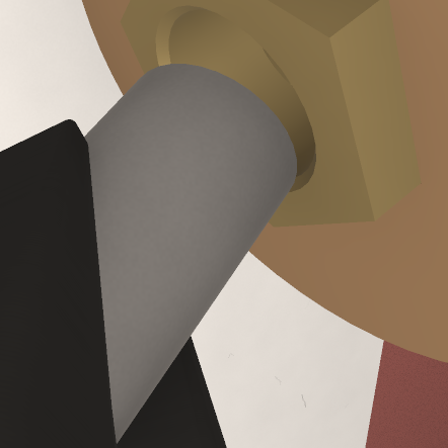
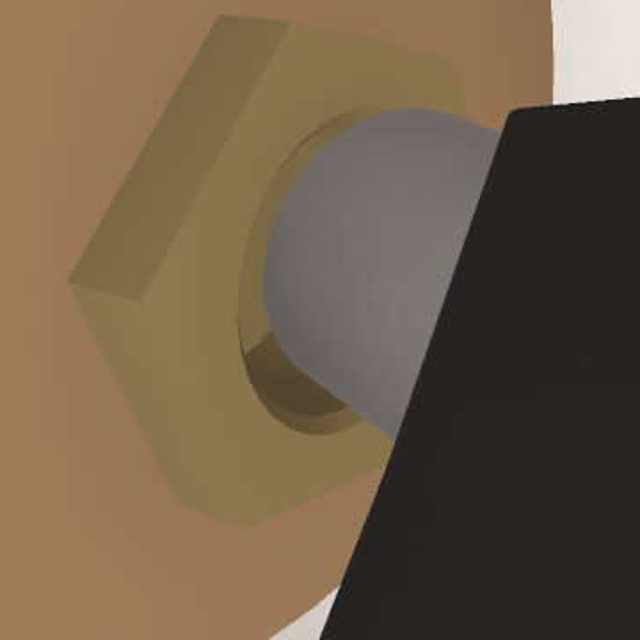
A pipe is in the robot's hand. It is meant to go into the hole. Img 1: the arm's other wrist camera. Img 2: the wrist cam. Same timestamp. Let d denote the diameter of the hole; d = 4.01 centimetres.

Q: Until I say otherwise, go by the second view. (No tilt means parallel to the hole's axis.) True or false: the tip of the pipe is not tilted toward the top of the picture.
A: False

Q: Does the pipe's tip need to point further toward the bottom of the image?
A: Yes

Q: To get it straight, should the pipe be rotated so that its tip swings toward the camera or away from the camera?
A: Toward the camera

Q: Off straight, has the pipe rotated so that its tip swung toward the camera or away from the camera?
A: Away from the camera

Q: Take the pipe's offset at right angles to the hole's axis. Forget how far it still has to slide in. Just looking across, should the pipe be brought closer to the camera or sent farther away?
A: farther away

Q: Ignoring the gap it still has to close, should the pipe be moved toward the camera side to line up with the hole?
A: No

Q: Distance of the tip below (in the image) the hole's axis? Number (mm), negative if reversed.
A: -3.6

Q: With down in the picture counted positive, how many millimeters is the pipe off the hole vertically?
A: -3.6 mm
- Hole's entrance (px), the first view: (226, 105)
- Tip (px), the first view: (206, 141)
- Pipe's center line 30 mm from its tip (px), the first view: (121, 245)
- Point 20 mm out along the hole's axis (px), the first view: (150, 162)
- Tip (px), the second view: (399, 253)
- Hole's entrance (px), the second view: (361, 272)
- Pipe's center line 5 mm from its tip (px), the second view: (422, 266)
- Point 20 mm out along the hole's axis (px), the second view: (489, 302)
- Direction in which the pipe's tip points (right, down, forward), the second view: [-0.70, -0.32, 0.64]
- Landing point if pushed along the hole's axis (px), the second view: (355, 244)
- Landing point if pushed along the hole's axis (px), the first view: (231, 122)

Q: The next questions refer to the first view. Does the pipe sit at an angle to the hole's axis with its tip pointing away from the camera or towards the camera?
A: Away
